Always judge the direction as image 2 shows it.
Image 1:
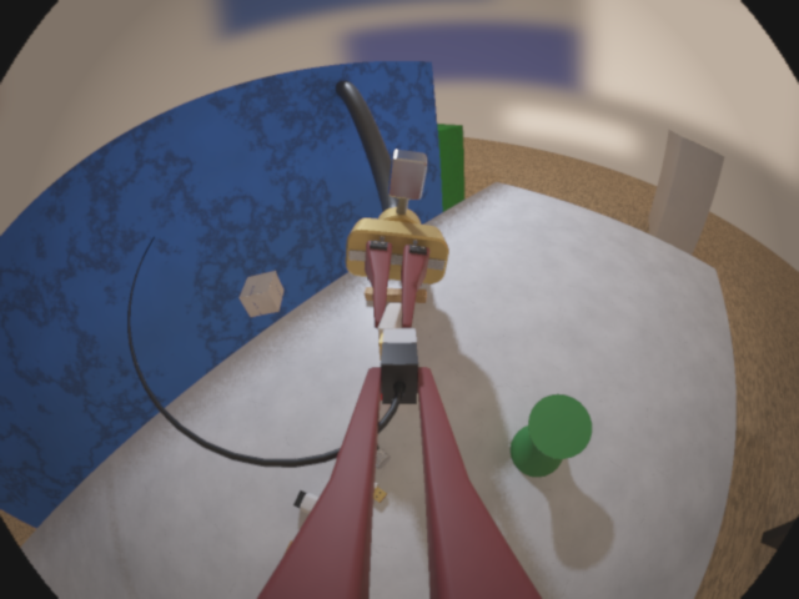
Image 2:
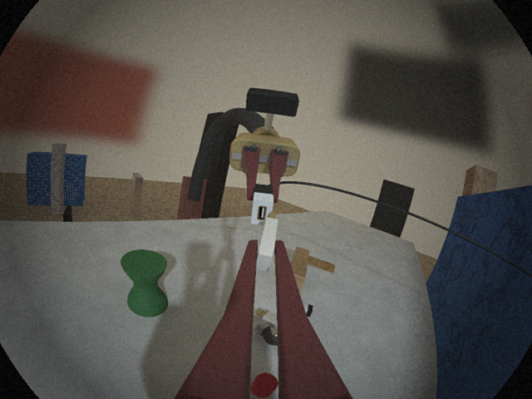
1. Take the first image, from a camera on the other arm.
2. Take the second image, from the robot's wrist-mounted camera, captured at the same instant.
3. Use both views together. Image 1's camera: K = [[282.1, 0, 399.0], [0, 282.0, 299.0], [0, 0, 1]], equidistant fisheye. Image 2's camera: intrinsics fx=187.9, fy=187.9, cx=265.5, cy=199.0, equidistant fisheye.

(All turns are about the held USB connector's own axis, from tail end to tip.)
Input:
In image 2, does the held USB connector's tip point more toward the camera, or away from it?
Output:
away
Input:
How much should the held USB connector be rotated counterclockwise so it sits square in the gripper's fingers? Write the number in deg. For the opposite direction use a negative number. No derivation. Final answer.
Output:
+9
